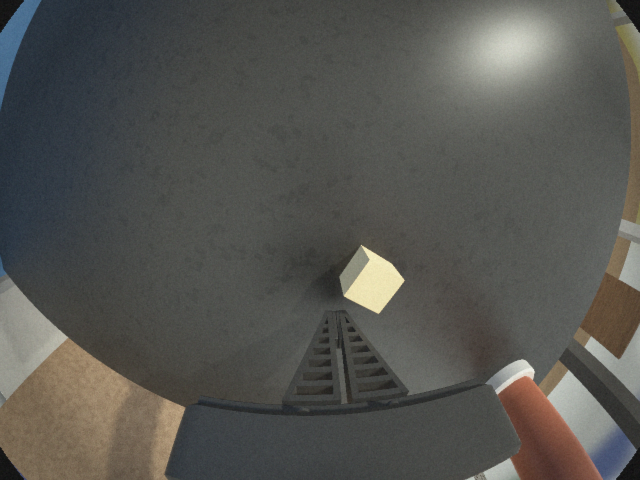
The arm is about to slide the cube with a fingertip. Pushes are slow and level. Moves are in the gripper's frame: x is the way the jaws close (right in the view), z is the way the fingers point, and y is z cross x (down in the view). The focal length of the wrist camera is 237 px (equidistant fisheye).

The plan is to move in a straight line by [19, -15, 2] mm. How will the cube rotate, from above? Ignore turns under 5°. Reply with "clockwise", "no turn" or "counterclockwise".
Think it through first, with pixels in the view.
The push goes from [335, 315] to [367, 292].
In the view, it goes mostly right.
The center of mass is at [369, 278].
The push's line passes below the center of mass.
Pushing right, below the center of mass, turns it counterclockwise.
Answer: counterclockwise

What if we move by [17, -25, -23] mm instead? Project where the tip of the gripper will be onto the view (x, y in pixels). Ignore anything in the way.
[375, 307]
